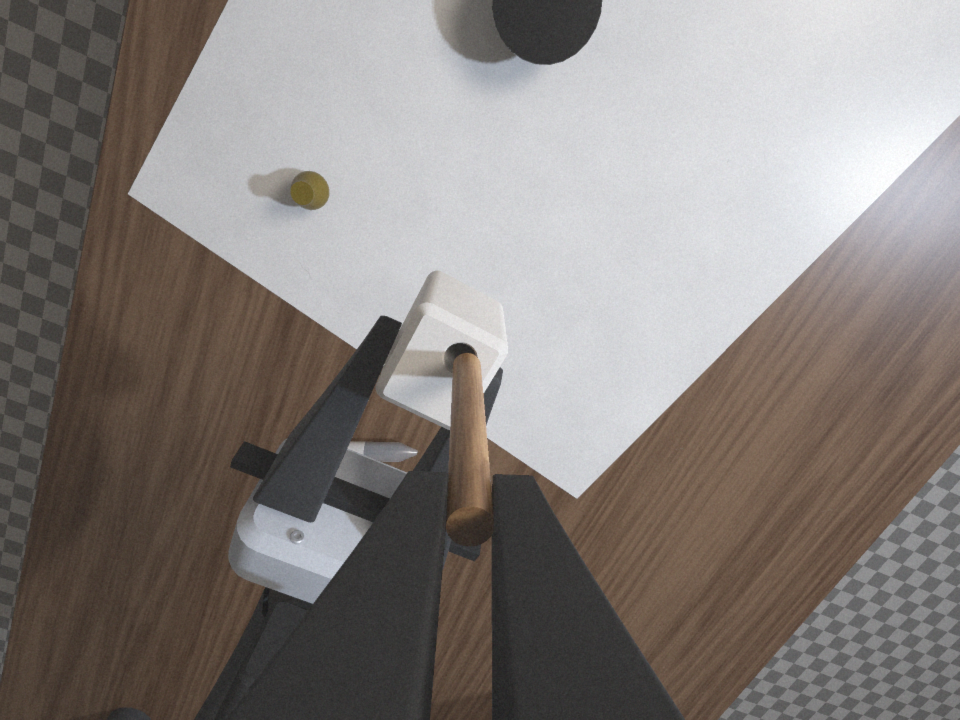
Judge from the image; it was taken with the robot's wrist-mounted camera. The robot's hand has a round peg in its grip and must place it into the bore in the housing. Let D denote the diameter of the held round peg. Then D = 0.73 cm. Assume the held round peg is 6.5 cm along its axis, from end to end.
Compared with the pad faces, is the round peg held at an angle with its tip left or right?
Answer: left

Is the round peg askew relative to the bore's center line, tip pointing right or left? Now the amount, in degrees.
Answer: left, 2°

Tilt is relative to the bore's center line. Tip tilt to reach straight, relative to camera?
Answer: 2° toward the camera.

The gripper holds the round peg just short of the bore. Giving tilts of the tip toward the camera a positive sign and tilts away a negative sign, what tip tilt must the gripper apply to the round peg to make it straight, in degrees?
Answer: +2°

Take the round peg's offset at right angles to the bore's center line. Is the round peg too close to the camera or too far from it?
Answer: Too far

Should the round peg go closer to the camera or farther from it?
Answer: Closer
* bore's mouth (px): (459, 358)
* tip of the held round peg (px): (466, 366)
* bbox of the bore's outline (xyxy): [443, 343, 475, 373]
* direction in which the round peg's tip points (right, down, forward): [-0.03, -0.36, 0.93]
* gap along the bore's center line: 0.3 mm
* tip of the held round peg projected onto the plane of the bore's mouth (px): (466, 365)
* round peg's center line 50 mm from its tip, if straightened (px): (460, 476)
